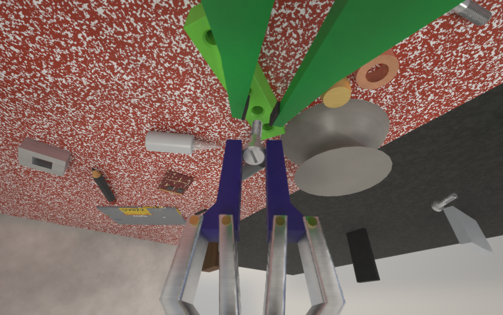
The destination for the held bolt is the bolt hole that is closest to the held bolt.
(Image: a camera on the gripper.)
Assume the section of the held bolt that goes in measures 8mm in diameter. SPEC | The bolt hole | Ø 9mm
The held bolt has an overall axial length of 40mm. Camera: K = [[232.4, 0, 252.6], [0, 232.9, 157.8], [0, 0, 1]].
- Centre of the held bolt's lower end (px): [257, 123]
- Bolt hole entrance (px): [257, 111]
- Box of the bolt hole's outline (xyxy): [251, 107, 263, 115]
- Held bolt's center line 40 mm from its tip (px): [253, 156]
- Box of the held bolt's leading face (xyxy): [252, 119, 262, 128]
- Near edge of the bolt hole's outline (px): [257, 107]
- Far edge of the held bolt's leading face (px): [257, 128]
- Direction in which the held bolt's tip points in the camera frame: [0.07, -0.63, 0.77]
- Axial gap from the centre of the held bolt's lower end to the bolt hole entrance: 9.1 mm
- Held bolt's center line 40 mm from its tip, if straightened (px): [257, 167]
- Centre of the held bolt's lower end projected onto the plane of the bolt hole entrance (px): [257, 115]
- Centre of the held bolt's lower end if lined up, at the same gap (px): [257, 120]
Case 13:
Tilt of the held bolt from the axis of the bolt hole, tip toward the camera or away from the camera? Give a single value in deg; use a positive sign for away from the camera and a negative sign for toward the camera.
15
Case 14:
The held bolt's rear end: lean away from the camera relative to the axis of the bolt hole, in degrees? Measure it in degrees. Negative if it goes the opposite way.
-15
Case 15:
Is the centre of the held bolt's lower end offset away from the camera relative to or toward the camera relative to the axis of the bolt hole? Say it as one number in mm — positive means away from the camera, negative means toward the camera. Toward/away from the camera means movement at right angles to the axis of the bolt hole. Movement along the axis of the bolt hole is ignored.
4.0
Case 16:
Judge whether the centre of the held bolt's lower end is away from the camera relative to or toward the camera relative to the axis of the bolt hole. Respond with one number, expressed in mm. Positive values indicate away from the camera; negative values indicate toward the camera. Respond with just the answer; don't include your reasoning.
4.0
